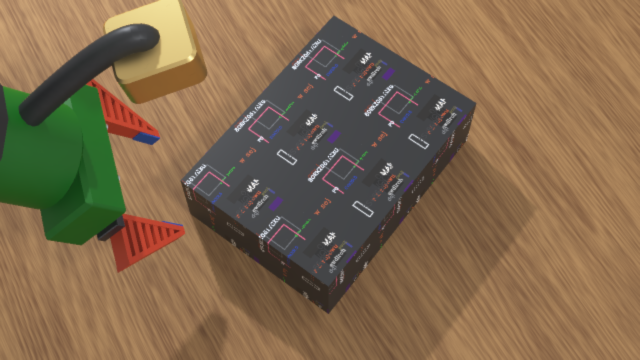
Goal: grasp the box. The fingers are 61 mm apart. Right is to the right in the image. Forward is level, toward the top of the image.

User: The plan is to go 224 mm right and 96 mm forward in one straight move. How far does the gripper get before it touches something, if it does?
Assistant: All the way
